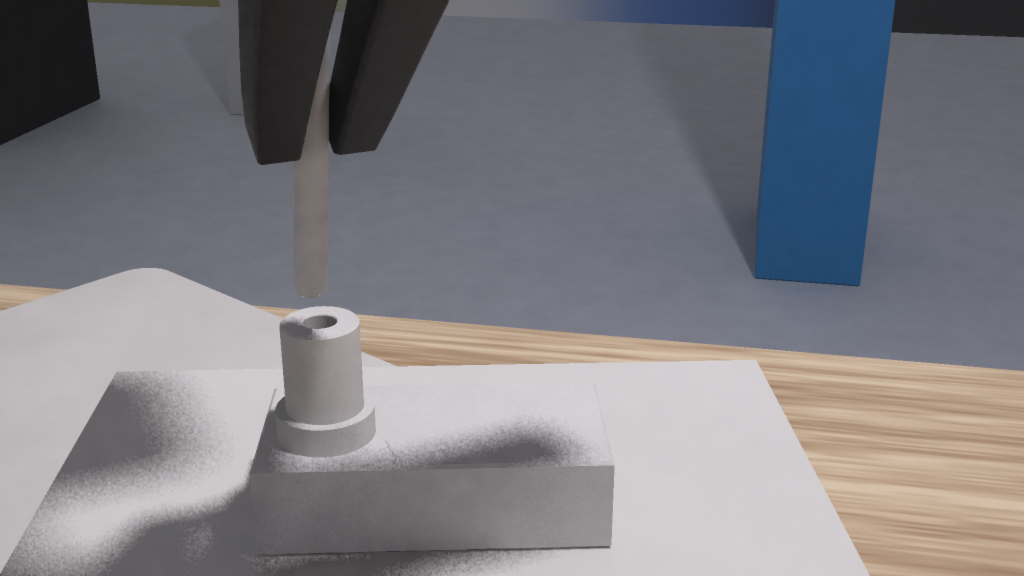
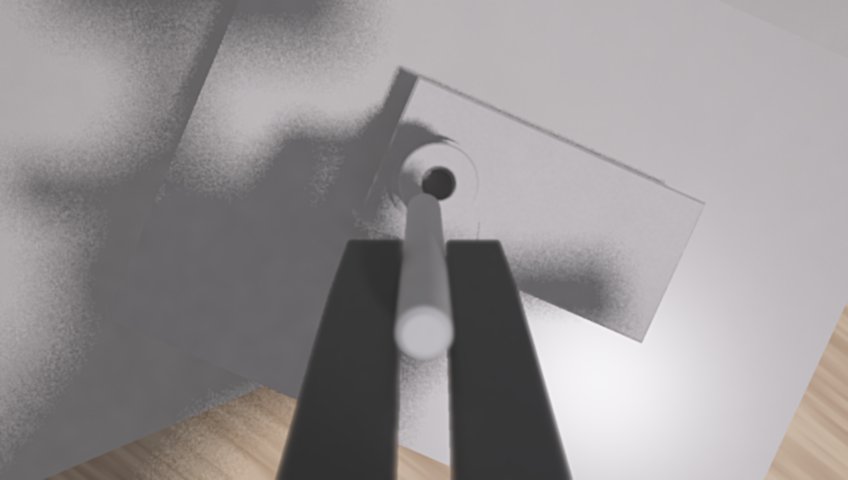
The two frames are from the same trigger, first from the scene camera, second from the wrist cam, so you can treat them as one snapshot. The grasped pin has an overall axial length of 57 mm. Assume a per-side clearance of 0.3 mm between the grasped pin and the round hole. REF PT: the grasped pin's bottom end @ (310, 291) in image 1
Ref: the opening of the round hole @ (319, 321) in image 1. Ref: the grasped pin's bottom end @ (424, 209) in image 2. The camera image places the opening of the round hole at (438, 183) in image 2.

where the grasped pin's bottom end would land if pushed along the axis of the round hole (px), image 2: (424, 208)
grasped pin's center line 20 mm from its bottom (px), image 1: (310, 192)
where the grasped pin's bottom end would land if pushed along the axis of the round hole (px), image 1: (313, 333)
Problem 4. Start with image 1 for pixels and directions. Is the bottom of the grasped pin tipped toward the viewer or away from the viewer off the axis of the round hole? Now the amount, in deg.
12° away
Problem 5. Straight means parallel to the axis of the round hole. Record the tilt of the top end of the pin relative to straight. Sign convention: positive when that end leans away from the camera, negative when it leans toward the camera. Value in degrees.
-12°
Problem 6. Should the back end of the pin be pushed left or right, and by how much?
Left, 3°
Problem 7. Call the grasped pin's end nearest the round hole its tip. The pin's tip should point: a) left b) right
b
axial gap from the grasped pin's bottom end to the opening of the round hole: 8.3 mm
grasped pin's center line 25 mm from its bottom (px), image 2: (424, 249)
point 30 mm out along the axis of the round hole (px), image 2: (442, 178)
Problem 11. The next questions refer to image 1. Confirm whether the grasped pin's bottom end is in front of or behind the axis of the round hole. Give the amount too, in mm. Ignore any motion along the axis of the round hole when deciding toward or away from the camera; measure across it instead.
5.2 mm in front
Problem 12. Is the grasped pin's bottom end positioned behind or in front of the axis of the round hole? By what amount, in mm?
5.2 mm in front
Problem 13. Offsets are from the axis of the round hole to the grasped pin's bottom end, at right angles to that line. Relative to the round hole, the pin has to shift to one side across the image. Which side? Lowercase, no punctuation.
right
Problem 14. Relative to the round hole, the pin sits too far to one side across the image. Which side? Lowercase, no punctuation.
left
